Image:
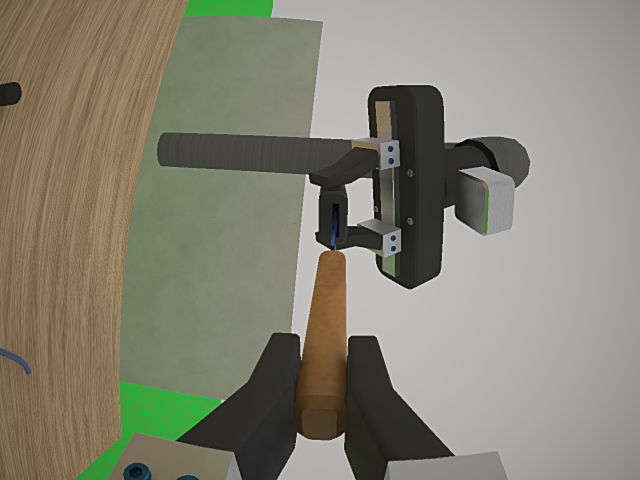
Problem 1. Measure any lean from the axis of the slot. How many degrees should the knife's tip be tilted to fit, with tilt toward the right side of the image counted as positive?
-2°
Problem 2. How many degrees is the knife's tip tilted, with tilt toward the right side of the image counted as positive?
2°
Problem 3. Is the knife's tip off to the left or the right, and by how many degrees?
The right, 2°
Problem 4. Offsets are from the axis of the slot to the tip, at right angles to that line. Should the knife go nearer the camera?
Yes
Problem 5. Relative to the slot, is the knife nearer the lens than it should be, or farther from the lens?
Farther
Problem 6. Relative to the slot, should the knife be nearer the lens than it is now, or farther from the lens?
Nearer
